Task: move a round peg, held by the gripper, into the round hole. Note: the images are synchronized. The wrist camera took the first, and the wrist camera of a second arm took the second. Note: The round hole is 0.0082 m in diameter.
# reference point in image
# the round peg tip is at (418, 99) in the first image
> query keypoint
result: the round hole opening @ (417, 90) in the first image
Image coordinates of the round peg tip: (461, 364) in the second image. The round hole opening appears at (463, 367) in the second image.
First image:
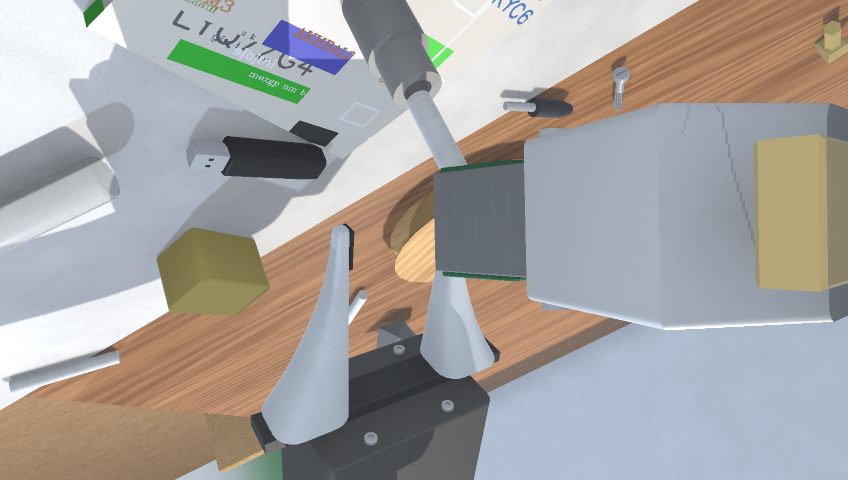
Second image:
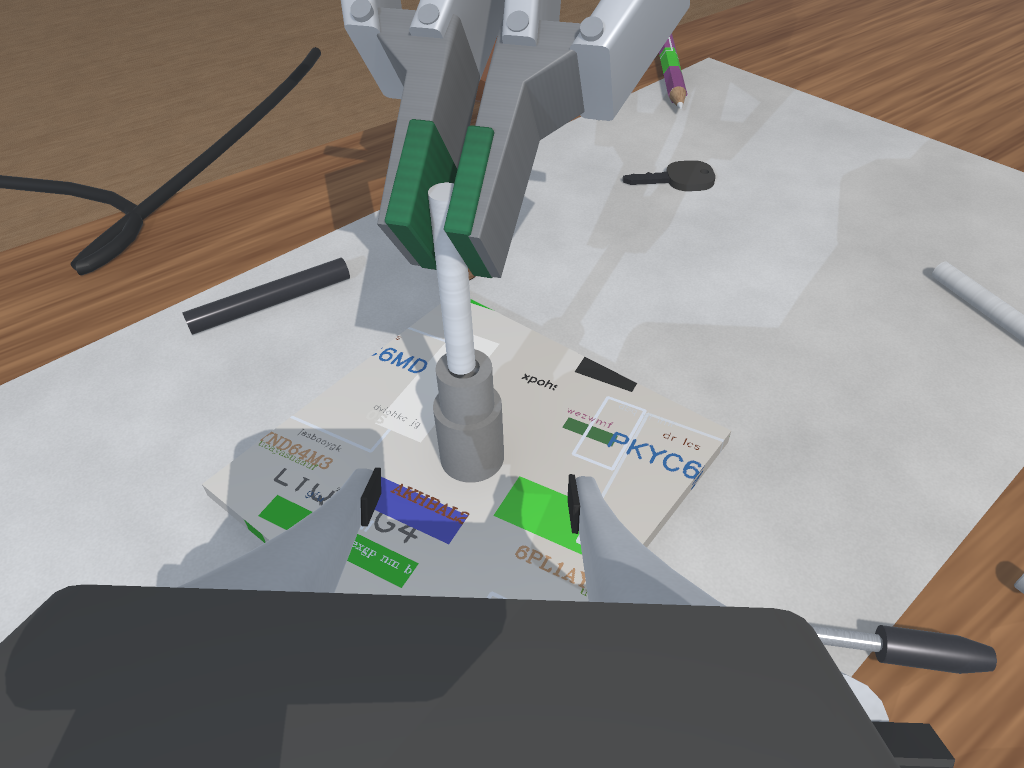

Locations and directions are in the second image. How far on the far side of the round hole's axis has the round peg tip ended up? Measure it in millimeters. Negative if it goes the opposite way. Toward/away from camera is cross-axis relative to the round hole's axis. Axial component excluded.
-1.1
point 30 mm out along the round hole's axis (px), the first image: (463, 176)
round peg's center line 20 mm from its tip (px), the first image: (447, 155)
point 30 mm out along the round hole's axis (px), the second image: (454, 272)
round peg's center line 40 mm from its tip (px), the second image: (448, 231)
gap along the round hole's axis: 2.1 mm
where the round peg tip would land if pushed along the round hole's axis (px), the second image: (462, 370)
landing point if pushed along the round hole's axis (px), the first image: (415, 94)
